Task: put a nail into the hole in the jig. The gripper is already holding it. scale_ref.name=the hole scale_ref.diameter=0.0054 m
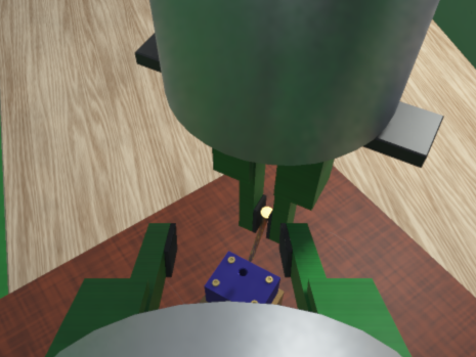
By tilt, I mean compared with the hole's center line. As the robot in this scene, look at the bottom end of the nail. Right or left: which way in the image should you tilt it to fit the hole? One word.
right
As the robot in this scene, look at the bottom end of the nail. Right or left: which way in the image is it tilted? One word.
left
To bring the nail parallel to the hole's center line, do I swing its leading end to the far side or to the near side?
Near side
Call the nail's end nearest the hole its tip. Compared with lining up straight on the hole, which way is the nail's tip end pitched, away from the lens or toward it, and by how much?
Away from the lens, 3°
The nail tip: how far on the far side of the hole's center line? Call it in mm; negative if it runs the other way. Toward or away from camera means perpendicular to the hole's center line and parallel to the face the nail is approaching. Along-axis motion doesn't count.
-1.1
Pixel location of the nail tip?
[249, 261]
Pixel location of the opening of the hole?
[242, 272]
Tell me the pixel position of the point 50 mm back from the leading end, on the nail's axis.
[264, 221]
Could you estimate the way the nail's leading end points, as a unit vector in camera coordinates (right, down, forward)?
[-0.11, 0.46, 0.88]
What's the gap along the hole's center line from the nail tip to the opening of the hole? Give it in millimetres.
16.3 mm
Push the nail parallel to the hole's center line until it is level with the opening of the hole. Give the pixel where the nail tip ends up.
[249, 274]
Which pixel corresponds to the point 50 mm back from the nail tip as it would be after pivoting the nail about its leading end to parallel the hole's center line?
[252, 216]
